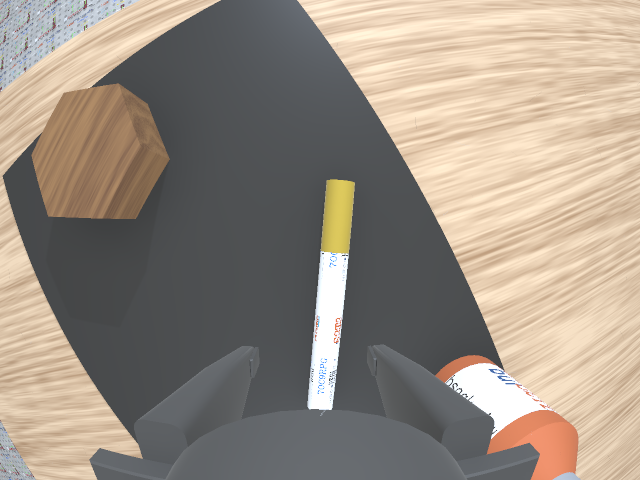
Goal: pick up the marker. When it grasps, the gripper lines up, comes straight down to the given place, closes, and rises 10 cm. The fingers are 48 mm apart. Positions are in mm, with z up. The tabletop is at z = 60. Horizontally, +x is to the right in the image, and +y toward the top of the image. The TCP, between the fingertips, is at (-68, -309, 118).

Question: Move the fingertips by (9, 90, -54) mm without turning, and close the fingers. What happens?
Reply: The fingers miss it, and close on air.

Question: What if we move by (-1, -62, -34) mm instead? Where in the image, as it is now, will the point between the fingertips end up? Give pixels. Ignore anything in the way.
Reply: (311, 425)

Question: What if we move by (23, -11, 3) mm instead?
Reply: (365, 378)
